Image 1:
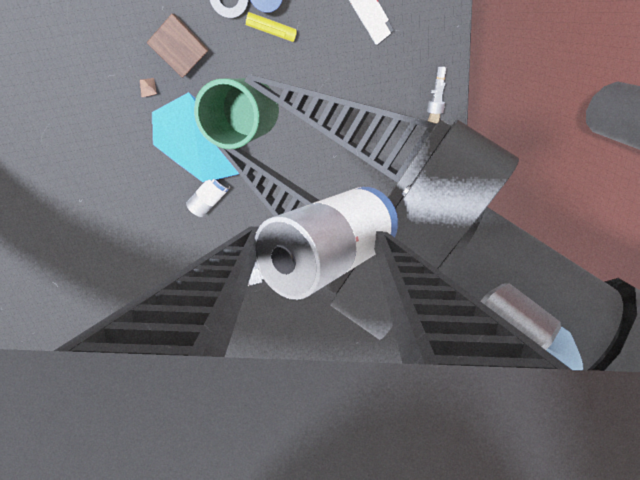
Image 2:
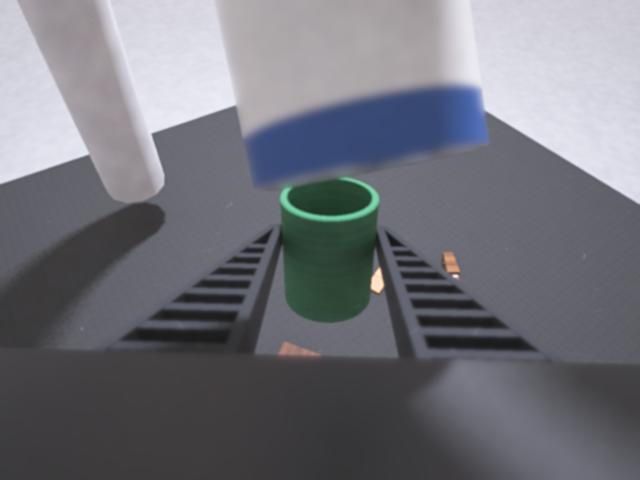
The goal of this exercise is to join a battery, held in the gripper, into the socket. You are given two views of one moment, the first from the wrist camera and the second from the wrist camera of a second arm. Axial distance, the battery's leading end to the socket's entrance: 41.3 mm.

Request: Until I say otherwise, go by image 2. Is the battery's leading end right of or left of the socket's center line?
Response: right
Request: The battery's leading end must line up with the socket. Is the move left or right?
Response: left
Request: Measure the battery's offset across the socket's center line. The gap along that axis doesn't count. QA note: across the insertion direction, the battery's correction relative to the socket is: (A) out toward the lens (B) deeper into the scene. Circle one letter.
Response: B
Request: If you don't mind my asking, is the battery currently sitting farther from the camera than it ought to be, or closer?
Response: closer
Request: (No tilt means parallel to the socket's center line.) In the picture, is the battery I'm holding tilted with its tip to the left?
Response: No
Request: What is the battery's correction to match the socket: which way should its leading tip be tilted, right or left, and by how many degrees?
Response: Left, 12.5 degrees
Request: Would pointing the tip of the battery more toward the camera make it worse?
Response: Yes
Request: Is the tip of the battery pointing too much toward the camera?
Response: Yes
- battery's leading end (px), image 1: (367, 219)
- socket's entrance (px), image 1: (225, 114)
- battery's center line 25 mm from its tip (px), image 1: (331, 236)
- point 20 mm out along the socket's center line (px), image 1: (209, 119)
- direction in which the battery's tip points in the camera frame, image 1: [0.58, -0.27, 0.76]
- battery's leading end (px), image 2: (367, 171)
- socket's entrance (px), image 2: (329, 195)
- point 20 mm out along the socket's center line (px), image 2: (330, 135)
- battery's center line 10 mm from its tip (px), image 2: (352, 81)
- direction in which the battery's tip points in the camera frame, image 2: [0.19, 0.97, 0.12]
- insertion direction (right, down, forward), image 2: [-0.01, 0.85, 0.53]
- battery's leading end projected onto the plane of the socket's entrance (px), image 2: (351, 403)
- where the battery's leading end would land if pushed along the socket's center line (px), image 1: (371, 192)
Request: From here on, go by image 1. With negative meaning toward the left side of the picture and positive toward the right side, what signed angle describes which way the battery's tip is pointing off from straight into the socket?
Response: +27.3°
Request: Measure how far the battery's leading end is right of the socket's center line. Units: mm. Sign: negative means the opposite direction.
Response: 70.0
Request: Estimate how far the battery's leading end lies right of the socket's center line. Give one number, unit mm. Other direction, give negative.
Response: 70.0
